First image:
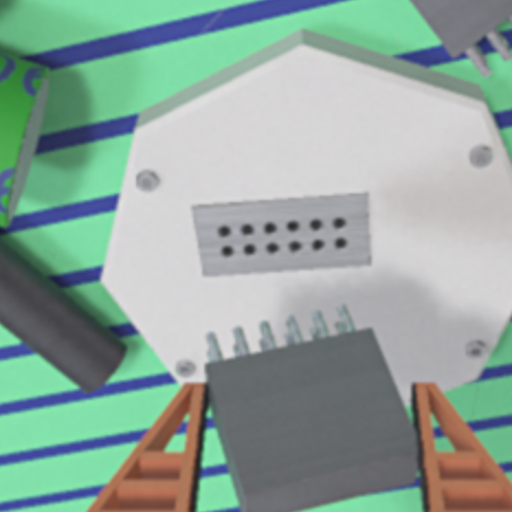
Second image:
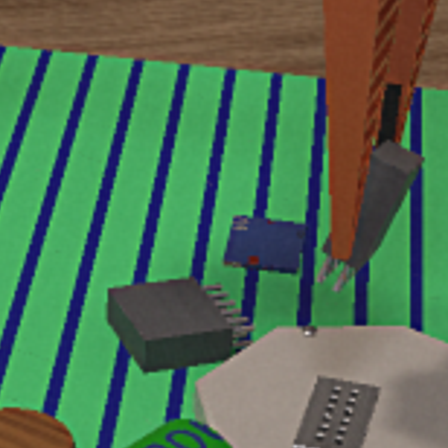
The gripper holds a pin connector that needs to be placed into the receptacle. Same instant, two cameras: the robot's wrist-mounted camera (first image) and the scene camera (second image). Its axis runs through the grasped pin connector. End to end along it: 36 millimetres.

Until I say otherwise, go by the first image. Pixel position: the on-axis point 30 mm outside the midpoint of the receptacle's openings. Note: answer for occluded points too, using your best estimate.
[279, 316]
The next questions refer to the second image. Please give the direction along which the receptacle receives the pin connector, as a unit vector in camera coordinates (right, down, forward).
[-0.07, 0.79, 0.60]
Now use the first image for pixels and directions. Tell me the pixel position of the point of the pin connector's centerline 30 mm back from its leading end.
[324, 462]
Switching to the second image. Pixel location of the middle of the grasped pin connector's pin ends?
[335, 277]
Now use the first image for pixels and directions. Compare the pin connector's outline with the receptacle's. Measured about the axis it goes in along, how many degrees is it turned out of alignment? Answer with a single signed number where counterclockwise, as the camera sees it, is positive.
-4.7 degrees
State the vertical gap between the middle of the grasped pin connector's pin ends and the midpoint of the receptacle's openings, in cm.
4.2 cm
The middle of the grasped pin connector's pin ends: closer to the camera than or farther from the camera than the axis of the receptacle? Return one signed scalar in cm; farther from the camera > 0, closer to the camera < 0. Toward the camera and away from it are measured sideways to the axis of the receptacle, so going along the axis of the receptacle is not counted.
-0.5
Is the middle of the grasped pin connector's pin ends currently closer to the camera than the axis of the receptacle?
Yes
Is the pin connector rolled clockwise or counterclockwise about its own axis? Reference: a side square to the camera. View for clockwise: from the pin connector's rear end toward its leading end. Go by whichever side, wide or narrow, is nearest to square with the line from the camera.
Clockwise
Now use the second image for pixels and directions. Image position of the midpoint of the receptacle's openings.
[337, 415]
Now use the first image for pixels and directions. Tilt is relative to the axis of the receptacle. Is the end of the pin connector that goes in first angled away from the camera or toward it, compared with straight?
toward
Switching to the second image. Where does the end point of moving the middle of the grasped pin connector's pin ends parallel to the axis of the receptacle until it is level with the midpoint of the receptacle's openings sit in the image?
[318, 411]
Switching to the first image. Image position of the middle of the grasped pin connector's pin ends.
[276, 329]
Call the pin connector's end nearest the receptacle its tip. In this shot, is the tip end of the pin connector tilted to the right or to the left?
It's tilted to the left.
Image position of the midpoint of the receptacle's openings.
[282, 238]
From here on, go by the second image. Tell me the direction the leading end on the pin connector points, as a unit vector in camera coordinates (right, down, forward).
[-0.43, 0.82, 0.38]
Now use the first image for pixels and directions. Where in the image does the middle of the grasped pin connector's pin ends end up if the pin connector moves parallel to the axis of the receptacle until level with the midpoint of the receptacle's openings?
[281, 217]
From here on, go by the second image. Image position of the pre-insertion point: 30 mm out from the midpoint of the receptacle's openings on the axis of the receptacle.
[349, 319]
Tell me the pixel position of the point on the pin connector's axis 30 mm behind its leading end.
[388, 175]
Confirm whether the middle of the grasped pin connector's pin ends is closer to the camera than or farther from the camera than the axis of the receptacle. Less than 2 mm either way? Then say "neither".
neither
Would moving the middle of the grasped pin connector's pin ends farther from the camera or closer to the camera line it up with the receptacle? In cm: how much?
Closer, 0.1 cm
